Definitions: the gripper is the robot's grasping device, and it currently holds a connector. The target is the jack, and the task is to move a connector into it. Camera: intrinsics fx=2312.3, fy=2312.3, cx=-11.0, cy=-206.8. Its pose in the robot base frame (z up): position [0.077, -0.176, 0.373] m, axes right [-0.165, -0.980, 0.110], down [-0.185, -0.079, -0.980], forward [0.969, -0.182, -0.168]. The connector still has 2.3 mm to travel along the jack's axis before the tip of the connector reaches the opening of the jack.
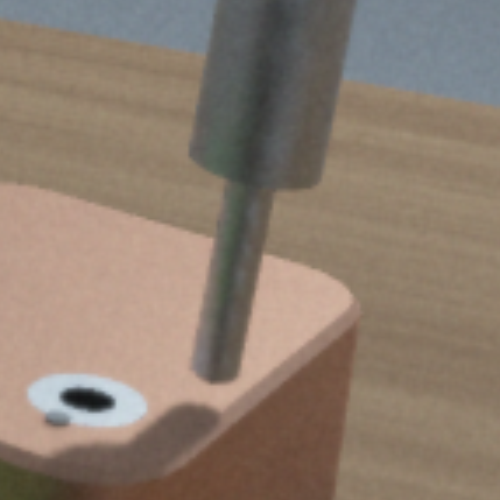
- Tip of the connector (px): (213, 377)
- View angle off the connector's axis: 67 degrees
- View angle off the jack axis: 66 degrees
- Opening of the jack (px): (87, 400)

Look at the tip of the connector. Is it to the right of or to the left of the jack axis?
Right
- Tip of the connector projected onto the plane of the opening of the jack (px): (209, 404)

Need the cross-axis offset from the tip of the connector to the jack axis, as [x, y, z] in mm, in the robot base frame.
[0.1, 10.0, 0.0]

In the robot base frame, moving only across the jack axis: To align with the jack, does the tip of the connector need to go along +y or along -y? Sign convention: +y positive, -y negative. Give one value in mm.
10.0
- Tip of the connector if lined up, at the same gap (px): (90, 372)
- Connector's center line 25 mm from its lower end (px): (271, 79)

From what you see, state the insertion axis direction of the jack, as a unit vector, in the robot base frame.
[0.00, 0.00, -1.00]

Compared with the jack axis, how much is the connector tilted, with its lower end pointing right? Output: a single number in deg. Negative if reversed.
-3

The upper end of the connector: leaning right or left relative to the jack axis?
Right

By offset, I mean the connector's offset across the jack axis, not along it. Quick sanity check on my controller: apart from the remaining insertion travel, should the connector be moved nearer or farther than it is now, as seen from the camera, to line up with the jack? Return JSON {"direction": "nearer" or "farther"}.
{"direction": "nearer"}

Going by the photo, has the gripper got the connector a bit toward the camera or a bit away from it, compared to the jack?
A bit away from the camera, 2.8 mm.

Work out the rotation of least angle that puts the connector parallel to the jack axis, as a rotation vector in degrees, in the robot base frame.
[-3, 1, 0]
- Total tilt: 3 degrees
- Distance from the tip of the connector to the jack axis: 10.0 mm
